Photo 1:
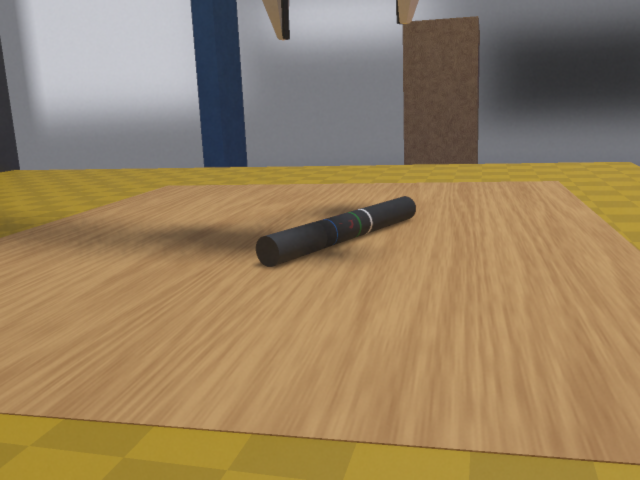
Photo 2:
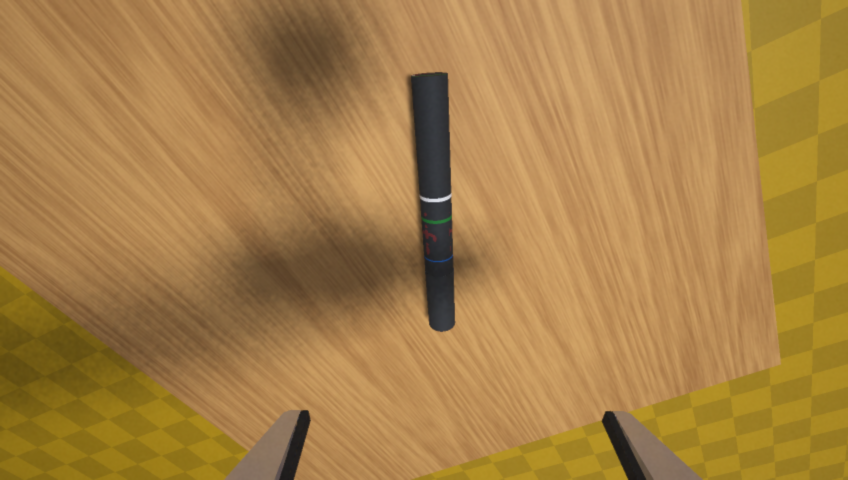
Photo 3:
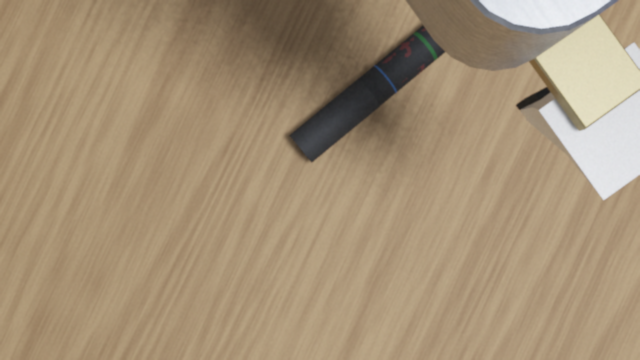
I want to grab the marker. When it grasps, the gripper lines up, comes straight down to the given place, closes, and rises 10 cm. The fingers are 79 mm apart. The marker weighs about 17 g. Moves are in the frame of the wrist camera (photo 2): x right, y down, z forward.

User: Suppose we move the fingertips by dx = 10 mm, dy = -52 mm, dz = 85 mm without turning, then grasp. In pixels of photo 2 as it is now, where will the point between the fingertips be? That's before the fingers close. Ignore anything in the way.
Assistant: (462, 231)

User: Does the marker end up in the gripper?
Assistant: No

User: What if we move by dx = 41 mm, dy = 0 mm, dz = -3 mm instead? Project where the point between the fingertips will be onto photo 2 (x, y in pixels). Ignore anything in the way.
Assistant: (616, 420)

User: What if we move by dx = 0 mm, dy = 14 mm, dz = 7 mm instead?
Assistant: (454, 452)
